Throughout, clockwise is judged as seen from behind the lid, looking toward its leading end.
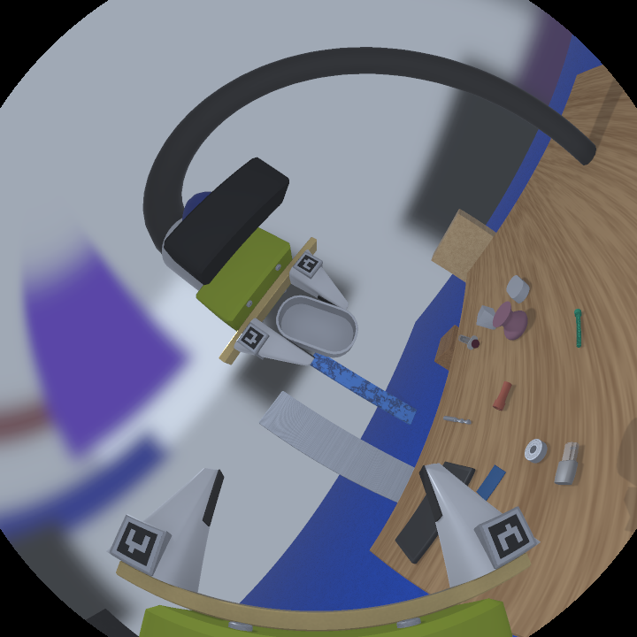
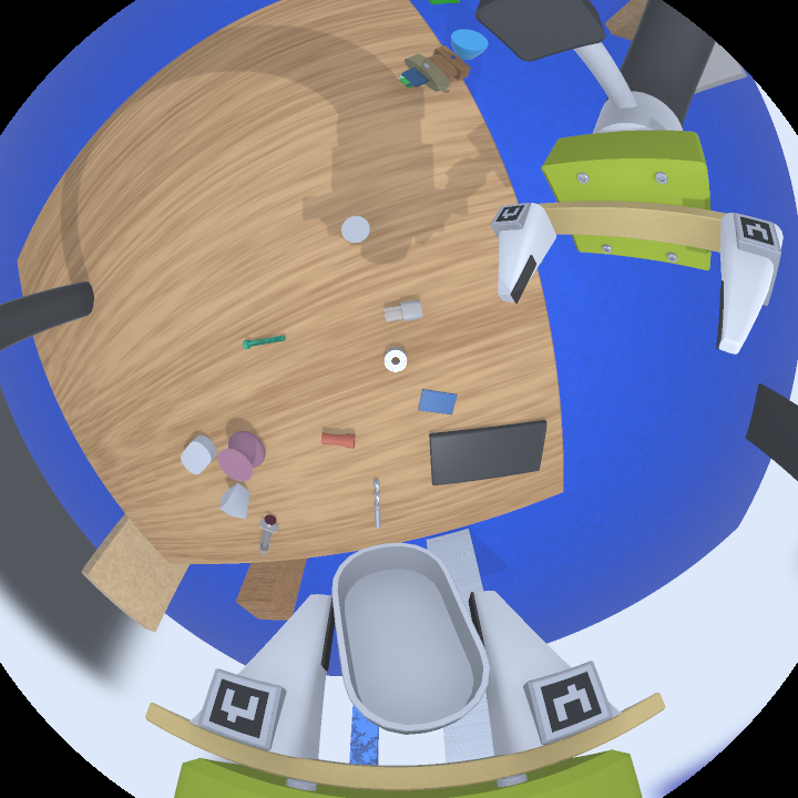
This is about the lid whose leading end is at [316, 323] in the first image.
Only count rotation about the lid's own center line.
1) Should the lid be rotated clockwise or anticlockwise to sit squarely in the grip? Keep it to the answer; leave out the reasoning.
Anticlockwise
